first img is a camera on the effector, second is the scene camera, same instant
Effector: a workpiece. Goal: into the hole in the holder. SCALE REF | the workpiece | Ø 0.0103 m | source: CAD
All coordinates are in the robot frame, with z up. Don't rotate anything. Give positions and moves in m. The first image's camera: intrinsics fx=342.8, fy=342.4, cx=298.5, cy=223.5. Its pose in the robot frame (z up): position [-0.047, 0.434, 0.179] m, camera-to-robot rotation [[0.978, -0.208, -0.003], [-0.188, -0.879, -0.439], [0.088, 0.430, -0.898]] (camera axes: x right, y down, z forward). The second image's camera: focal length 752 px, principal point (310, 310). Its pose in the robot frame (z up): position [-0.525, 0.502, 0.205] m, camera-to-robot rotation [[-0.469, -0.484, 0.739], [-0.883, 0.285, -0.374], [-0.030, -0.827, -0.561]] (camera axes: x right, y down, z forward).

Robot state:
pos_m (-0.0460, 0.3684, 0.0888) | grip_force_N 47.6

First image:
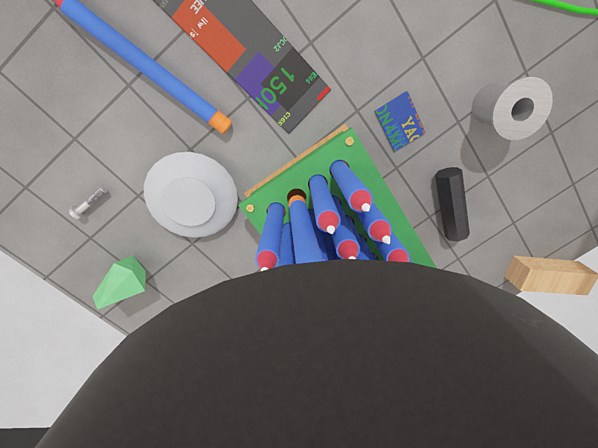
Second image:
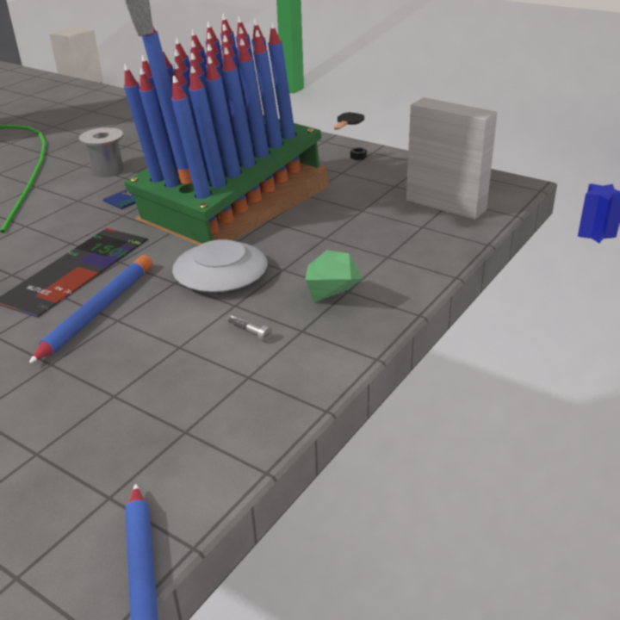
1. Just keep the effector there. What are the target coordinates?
(-0.0460, 0.3684, 0.0888)
